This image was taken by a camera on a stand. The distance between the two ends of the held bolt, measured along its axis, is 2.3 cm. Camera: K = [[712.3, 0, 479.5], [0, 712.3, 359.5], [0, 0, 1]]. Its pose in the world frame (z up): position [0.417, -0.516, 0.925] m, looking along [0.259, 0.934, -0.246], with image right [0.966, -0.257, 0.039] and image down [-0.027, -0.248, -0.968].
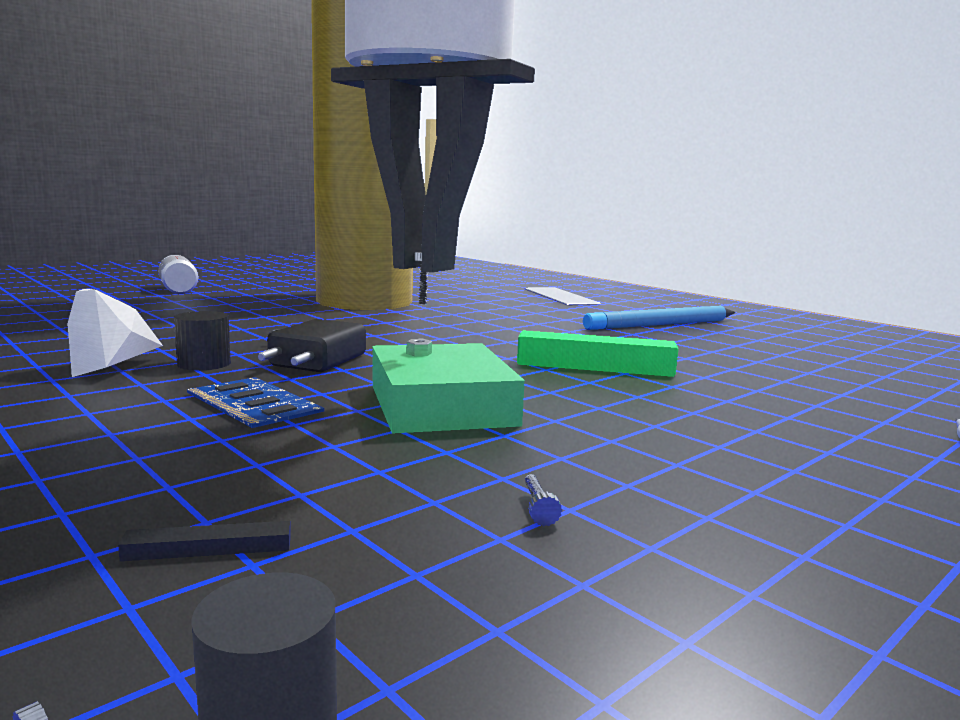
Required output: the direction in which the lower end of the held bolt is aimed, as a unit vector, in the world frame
[-0.03, -0.07, -1.00]
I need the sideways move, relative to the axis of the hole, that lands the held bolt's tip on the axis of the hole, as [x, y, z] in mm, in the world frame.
[-0.9, 1.4, 0.0]
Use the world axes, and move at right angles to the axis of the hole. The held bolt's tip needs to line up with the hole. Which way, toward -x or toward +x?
-x
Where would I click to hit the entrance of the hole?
(419, 341)
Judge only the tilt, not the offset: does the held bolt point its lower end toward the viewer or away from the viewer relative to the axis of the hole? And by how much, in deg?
Hard to tell from this view: somewhere between 24 deg toward and 4 deg away. A closer look or another angle would help.
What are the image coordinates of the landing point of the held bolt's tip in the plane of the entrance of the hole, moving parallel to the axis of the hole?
(421, 341)
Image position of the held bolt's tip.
(422, 304)
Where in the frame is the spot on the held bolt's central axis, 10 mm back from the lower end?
(423, 282)
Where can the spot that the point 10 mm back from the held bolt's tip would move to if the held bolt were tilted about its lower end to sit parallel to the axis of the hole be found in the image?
(422, 282)
